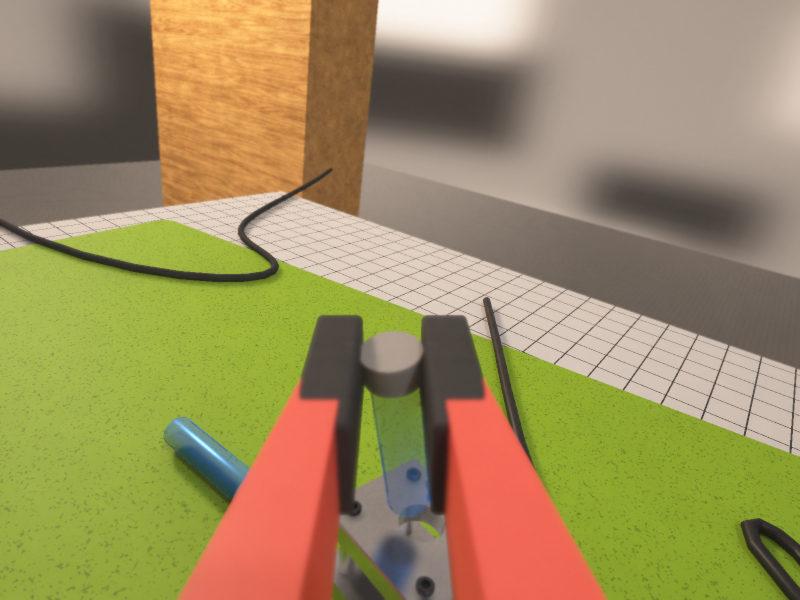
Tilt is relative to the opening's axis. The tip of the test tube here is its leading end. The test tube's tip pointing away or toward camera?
away
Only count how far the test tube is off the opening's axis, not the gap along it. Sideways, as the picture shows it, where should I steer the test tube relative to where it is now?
Further right
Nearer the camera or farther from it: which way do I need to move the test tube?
Farther from it.
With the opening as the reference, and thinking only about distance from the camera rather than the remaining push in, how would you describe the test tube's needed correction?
Further from the camera
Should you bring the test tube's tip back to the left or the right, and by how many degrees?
The left, 10°
